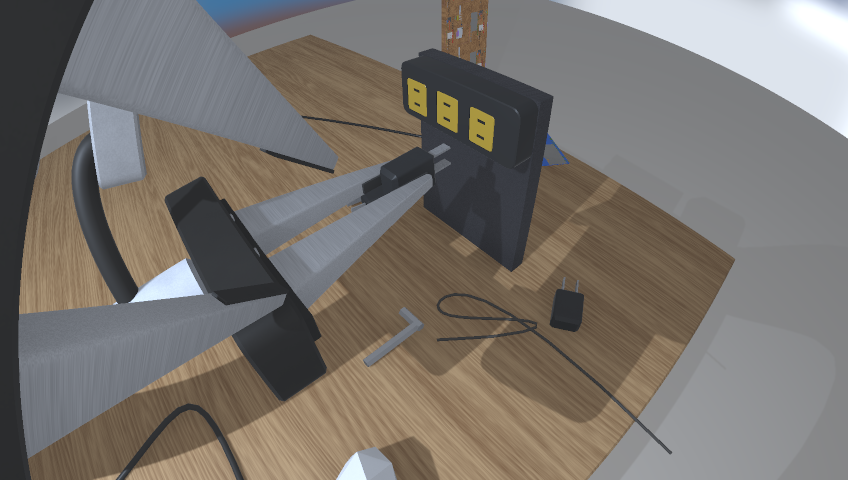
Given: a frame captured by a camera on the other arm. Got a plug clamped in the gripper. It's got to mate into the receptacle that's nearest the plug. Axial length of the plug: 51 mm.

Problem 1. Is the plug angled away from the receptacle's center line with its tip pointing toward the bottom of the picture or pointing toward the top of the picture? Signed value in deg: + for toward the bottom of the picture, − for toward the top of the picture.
-2
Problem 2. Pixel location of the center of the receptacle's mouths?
(480, 129)
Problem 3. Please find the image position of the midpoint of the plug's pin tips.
(447, 153)
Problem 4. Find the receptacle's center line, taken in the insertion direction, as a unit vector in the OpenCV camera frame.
[0.75, -0.48, 0.45]
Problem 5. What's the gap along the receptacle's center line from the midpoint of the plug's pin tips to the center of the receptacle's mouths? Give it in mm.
34.7 mm
